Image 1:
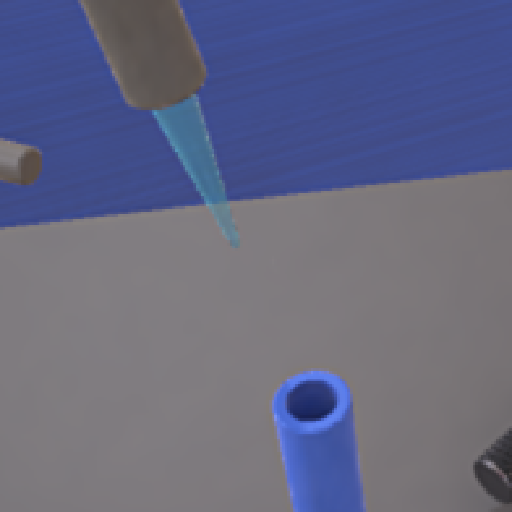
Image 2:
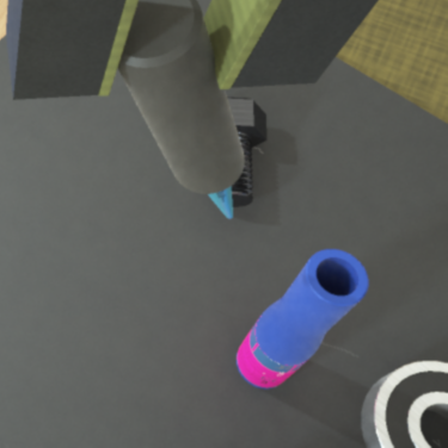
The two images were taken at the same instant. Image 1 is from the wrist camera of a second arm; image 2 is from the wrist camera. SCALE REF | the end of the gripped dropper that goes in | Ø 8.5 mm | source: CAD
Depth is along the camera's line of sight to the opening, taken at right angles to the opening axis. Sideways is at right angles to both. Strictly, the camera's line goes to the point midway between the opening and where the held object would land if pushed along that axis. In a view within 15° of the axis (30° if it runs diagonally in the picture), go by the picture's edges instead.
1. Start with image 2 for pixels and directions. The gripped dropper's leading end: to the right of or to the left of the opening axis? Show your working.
Lower end at (229, 215), opening at (337, 276)
Gap along the axis ≈ 17.0 mm
Pushed straight in, it lands at (221, 237)
Its miss has a component of 119.0 px left
Scale that way ≈ 4.28 px/mm
Offset = 119.0 / 4.28 = 27.8 mm
Answer: Left
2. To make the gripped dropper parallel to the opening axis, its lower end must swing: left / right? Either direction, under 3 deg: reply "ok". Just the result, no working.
Left
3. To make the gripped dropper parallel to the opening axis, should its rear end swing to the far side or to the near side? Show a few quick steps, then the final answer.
Lower end at (229, 215)
50 mm back along its center line: (196, 134)
If it were straight, that would be at (261, 121)
The difference has a component of 37.7 px to the near side
At about 4.73 px/mm, that's 37.7 / 4.73 = 8.0 mm
Its rear end leans asin(8.0 / 50) = 9° that way, so its lower end points to the far side
Answer: Far side
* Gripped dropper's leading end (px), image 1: (236, 245)
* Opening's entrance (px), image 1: (311, 400)
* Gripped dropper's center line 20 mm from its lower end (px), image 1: (199, 161)
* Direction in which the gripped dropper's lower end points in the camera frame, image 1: [0.20, 0.79, 0.58]
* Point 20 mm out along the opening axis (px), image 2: (358, 251)
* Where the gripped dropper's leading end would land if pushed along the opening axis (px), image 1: (248, 304)
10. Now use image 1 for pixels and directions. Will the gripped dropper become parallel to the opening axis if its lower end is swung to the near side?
No
